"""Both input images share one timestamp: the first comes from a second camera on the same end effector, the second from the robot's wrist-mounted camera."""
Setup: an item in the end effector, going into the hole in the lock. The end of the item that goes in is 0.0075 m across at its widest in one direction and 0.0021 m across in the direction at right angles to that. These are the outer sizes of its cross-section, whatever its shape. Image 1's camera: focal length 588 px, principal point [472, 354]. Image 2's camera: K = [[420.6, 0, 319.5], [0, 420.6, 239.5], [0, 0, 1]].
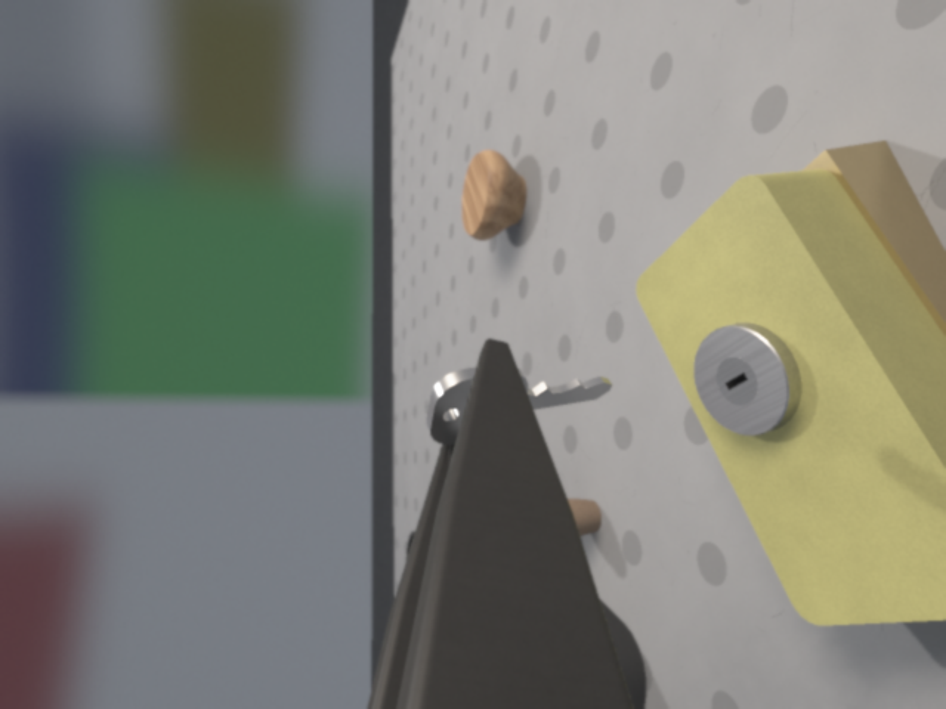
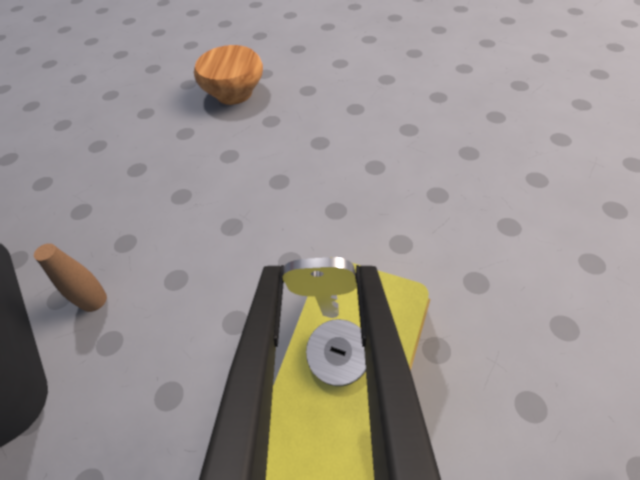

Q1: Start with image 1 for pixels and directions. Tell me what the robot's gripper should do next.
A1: Swing the item's rear end 5.1° toward the bottom of the picture and 3.2° toward the viewer, pivoting on its tip. Turn it 21.2° clockwise, as seen from its rear end. Shift the item 8 mm toward the bottom of the picture and 2 mm toward the viewer. Then push it straight in.
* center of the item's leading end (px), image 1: [609, 384]
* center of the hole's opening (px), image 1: [736, 381]
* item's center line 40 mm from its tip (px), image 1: [460, 408]
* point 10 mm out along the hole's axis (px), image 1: [710, 389]
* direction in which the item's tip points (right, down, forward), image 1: [0.93, -0.12, 0.35]
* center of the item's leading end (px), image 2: [333, 315]
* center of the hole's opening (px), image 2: [337, 351]
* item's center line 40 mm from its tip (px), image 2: [318, 273]
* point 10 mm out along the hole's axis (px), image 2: [335, 347]
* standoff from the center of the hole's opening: 40 mm
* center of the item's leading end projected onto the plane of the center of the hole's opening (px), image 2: [342, 334]
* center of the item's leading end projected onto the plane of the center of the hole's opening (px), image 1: [720, 355]
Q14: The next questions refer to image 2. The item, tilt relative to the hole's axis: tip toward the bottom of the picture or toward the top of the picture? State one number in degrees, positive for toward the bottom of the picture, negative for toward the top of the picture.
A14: +6.0
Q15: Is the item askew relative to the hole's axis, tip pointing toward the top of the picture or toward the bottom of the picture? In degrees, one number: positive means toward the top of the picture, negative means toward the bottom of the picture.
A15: -6.0
